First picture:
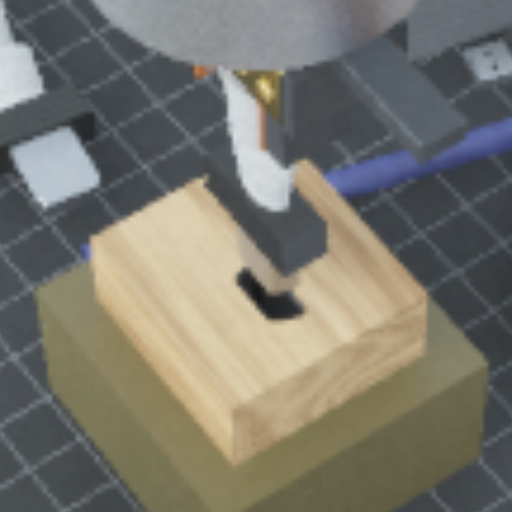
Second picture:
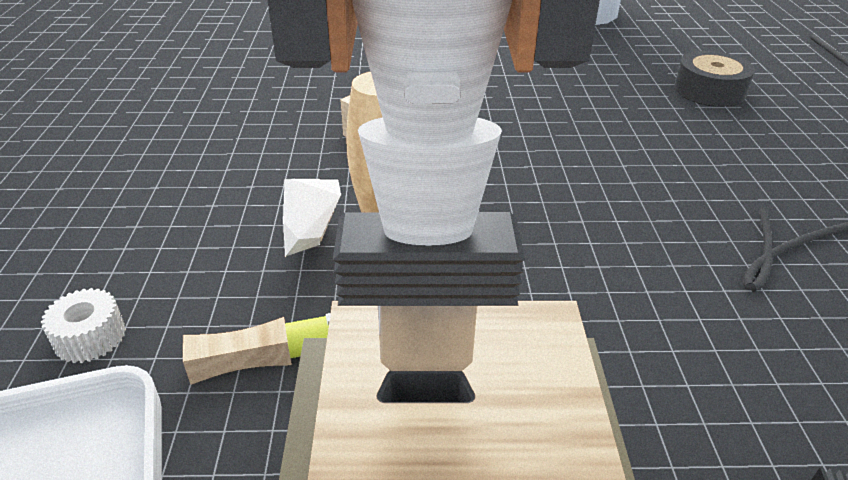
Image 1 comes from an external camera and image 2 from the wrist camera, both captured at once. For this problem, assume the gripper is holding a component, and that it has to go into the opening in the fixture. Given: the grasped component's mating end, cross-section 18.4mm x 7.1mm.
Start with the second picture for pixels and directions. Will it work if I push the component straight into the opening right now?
Yes. It's lined up and straight, so push it straight in.
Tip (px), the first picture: (267, 272)
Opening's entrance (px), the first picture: (267, 292)
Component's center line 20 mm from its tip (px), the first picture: (265, 222)
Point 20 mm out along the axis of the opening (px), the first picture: (266, 242)
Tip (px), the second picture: (426, 359)
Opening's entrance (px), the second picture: (425, 385)
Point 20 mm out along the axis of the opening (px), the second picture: (426, 319)
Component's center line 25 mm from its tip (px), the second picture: (427, 268)
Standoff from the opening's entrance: 8 mm
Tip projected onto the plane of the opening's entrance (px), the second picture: (425, 385)
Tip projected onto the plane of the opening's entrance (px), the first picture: (267, 292)
